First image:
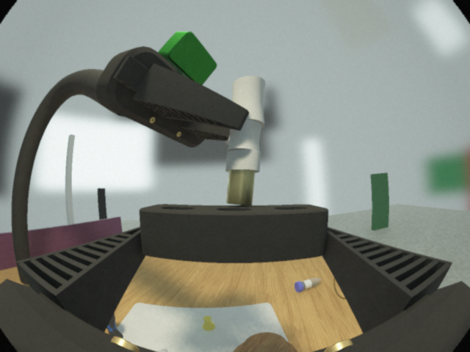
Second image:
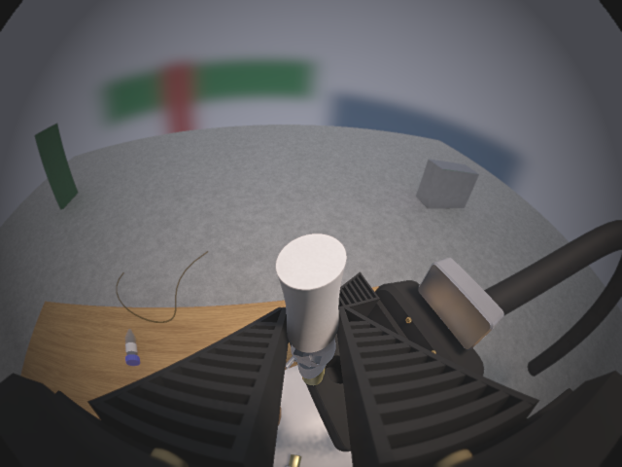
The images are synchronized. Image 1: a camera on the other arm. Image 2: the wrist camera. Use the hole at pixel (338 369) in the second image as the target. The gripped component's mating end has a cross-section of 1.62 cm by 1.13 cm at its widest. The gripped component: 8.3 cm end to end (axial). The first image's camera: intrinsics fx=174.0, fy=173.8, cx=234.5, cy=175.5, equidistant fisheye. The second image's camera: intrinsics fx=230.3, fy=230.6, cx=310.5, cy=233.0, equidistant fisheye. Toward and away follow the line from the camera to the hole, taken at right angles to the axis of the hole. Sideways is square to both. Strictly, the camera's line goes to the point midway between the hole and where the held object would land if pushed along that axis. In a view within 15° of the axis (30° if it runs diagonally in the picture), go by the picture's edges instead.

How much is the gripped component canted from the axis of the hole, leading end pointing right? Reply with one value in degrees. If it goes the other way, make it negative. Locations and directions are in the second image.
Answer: 6

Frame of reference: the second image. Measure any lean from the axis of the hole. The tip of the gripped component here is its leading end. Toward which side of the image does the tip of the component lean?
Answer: Right

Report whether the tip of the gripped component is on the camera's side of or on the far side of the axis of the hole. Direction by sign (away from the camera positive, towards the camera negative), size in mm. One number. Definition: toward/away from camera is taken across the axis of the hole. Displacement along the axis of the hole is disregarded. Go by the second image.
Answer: -7.8

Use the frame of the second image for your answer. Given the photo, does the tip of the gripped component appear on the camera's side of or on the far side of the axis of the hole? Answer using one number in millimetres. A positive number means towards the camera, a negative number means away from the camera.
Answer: 7.8

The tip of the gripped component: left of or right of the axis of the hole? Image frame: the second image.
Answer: Left

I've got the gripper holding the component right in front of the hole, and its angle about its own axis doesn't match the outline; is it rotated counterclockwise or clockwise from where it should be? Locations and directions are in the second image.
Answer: It's rotated 39° clockwise from where it should be.

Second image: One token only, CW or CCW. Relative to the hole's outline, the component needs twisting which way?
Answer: CCW

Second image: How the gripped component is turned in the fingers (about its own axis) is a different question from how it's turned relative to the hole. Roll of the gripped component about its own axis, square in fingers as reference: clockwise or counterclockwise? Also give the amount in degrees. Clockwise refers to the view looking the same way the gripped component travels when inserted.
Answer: 17 degrees clockwise
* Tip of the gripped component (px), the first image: x=238, y=204
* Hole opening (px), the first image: x=234, y=208
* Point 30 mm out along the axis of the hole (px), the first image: x=234, y=150
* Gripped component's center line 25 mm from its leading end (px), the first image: x=242, y=163
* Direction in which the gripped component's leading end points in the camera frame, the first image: [-0.09, 0.99, -0.13]
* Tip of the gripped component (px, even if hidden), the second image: x=313, y=373
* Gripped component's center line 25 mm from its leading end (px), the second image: x=313, y=353
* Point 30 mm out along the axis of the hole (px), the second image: x=349, y=347
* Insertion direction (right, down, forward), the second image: [-0.08, 0.81, 0.59]
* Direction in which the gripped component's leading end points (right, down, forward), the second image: [0.02, 0.84, 0.54]
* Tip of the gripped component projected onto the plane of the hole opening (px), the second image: x=313, y=373
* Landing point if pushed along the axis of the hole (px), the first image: x=238, y=205
